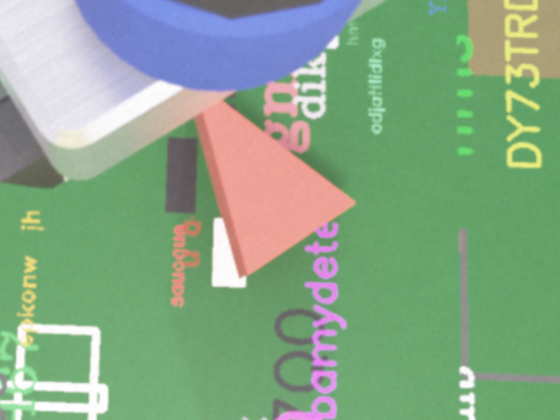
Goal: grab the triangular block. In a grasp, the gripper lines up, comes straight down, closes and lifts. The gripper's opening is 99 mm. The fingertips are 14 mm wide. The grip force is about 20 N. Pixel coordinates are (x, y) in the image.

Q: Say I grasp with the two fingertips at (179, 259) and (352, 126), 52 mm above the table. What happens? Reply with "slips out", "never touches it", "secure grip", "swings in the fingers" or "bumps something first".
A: never touches it
